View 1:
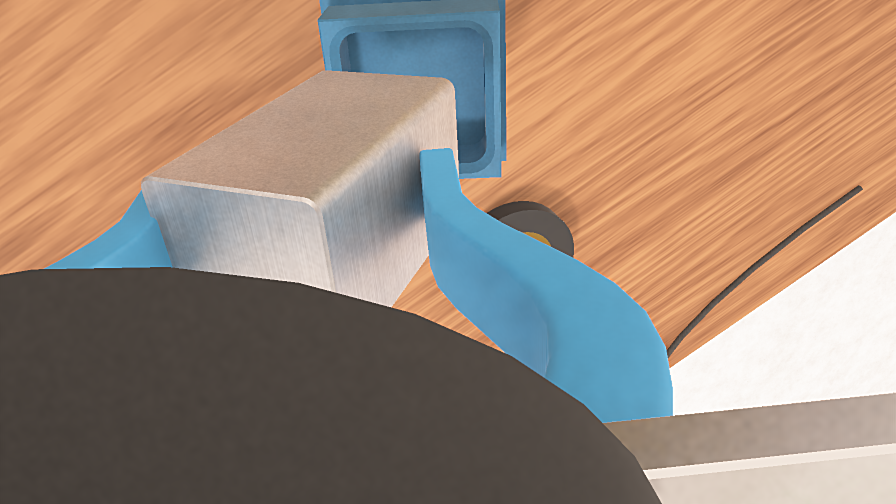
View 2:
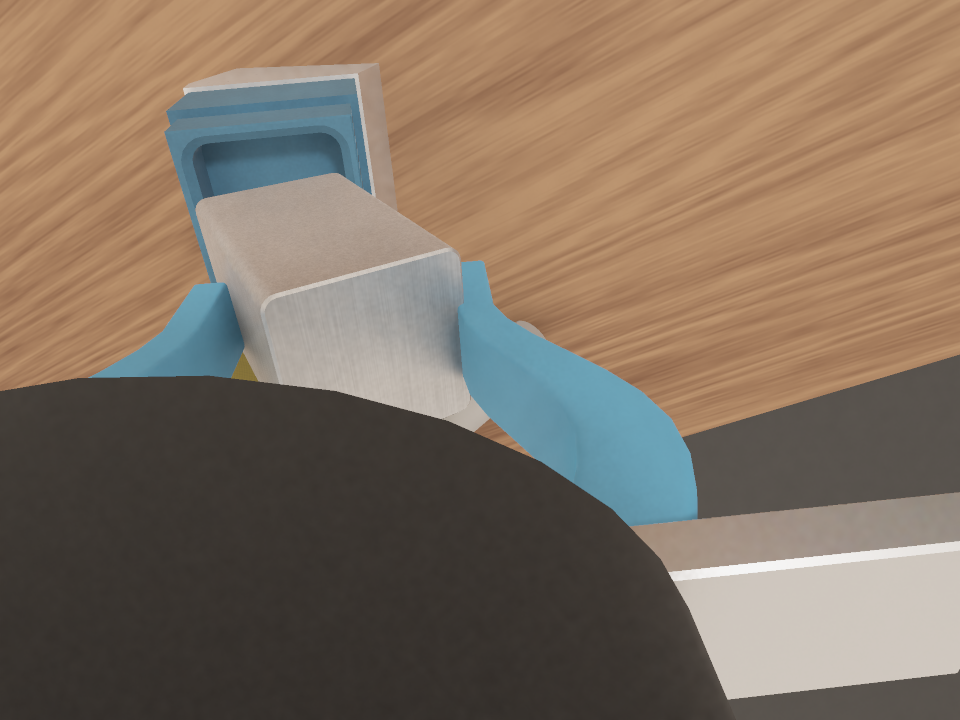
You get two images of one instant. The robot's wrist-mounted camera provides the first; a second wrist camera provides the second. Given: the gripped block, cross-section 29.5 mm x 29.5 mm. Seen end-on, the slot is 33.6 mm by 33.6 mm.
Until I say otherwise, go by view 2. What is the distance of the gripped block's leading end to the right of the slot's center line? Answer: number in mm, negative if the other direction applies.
+3.4

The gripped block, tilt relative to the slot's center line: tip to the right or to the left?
Left

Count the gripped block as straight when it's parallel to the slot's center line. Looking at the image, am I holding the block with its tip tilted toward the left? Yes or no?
Yes

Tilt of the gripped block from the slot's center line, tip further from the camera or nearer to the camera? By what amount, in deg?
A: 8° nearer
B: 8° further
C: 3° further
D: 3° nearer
B

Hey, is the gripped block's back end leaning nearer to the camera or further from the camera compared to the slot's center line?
Nearer
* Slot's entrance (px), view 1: (415, 104)
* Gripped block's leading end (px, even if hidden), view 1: (390, 144)
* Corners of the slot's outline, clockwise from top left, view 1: (335, 35), (483, 28), (487, 165), (354, 170)
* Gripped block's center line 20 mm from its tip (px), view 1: (344, 187)
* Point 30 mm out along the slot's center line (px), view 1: (405, 155)
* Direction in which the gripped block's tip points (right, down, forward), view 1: [0.35, -0.52, 0.78]
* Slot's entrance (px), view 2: (279, 211)
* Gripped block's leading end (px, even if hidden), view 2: (287, 255)
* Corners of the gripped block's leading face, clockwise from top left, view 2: (194, 202), (341, 172), (362, 298), (234, 335)
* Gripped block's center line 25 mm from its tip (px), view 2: (326, 299)
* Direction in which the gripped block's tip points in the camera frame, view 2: [-0.50, -0.44, 0.74]
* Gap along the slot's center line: 26.3 mm
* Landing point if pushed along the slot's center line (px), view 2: (294, 214)
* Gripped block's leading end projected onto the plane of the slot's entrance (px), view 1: (401, 100)

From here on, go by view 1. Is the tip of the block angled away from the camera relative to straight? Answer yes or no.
no

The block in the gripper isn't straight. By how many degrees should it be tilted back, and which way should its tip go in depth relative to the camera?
6°, tip away from the camera

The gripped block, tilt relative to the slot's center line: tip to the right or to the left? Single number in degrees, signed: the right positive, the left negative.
+19

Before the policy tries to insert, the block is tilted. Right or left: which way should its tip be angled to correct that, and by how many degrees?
Left, 19 degrees
